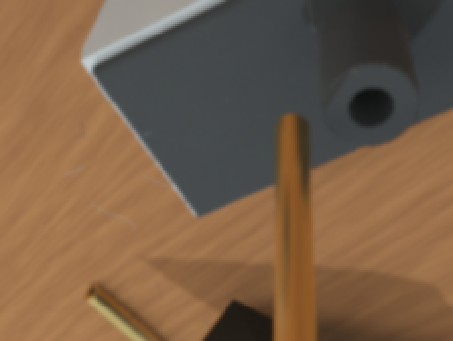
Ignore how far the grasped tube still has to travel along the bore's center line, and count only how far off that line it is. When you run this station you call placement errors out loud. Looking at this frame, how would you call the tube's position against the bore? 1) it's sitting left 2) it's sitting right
1
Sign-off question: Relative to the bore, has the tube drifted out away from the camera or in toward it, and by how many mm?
Out away from the camera, 1.9 mm
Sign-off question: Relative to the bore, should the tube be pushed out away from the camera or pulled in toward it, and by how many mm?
In toward the camera, 1.9 mm
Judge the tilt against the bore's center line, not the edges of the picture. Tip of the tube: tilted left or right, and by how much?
Right by 2°
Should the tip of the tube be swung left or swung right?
It should be swung left.
